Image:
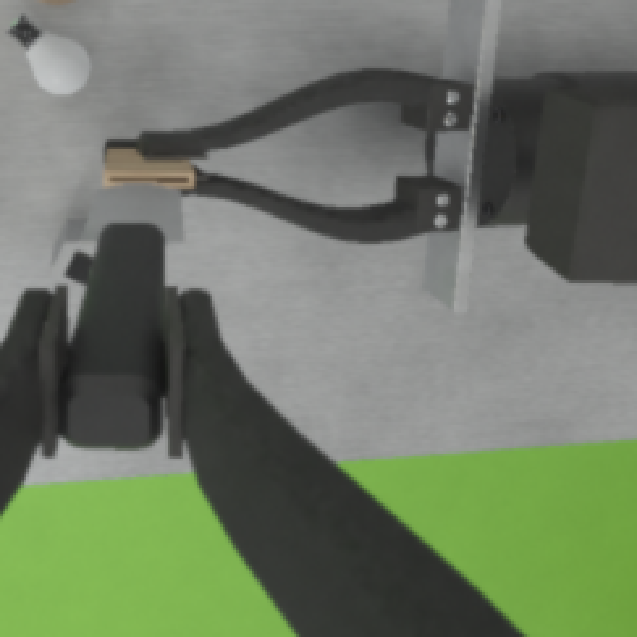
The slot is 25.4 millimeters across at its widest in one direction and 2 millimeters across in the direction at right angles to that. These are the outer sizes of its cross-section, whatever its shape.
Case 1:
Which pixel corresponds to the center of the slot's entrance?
(148, 179)
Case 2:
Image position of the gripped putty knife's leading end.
(140, 184)
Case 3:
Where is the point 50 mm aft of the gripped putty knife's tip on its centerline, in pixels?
(133, 237)
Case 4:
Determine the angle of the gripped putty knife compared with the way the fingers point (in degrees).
2.2°
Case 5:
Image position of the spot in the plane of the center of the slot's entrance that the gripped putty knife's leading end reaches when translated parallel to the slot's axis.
(140, 176)
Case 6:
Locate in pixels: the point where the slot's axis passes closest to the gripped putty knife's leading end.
(149, 188)
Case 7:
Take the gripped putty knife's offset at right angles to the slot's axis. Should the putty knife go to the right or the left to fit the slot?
It should go to the right.
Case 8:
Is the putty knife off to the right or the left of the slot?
It's off to the left.
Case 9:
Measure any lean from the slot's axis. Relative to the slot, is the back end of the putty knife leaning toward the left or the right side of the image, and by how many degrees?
Toward the left side, 2.2 degrees
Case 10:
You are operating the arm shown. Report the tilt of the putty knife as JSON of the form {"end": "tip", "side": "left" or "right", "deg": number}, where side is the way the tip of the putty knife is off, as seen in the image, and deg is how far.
{"end": "tip", "side": "right", "deg": 2.2}
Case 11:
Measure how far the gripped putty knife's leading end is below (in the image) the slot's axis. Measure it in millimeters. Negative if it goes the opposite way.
-1.1
